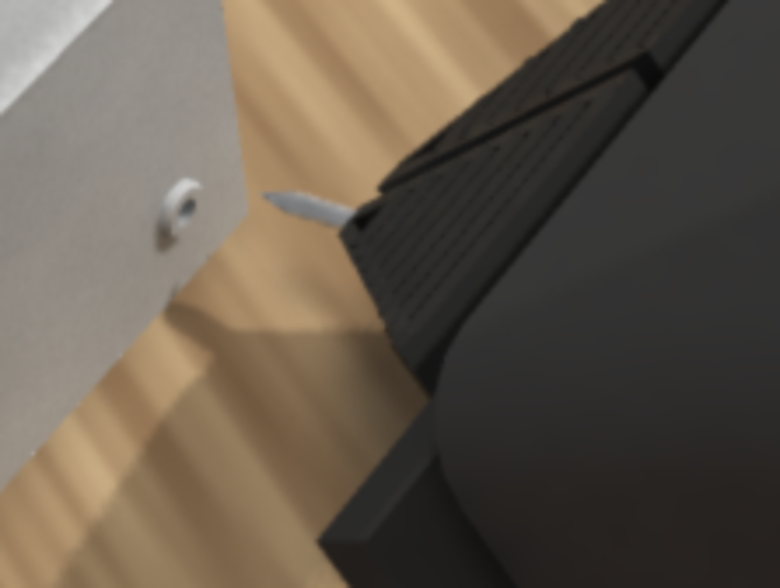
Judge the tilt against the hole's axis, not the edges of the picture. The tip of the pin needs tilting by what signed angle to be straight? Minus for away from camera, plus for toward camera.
+8°
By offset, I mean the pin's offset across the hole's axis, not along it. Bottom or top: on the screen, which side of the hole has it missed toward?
top
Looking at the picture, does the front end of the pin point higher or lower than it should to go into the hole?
lower
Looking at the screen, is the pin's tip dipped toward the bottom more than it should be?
Yes
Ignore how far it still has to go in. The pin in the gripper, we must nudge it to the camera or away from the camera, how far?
To the camera, 3 mm.
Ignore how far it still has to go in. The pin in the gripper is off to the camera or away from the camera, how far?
Away from the camera, 3 mm.
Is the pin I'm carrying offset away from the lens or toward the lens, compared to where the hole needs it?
It's offset away from the lens.
